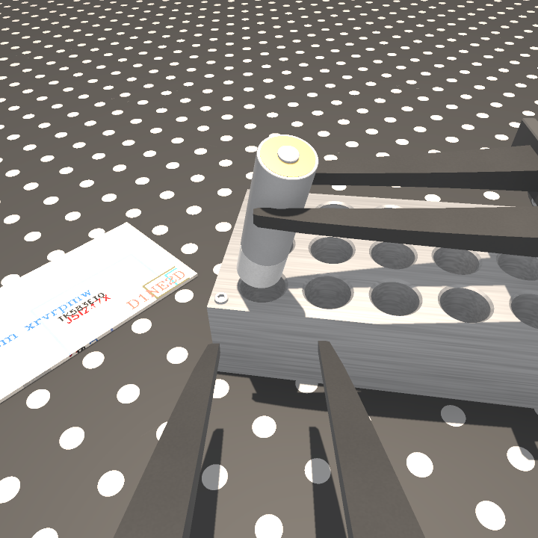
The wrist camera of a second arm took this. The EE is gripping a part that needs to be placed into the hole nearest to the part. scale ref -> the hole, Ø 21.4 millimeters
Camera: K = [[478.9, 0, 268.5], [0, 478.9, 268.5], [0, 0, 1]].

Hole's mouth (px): (262, 284)
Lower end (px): (259, 268)
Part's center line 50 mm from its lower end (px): (277, 195)
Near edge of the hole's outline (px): (263, 300)
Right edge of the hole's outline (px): (285, 283)
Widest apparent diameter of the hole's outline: 46 px
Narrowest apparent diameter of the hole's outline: 32 px
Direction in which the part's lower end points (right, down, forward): [-0.15, 0.53, 0.83]
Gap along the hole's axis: 9.9 mm
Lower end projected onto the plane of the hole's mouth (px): (260, 284)
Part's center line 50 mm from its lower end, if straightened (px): (254, 171)
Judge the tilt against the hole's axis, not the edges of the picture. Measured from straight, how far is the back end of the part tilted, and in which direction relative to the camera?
16°, toward the camera
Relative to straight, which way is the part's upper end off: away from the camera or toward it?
Its upper end is off toward the camera.
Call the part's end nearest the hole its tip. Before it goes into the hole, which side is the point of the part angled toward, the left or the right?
It's angled toward the left.
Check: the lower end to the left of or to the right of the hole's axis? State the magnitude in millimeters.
Left, 1.1 mm
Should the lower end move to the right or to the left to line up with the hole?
Right
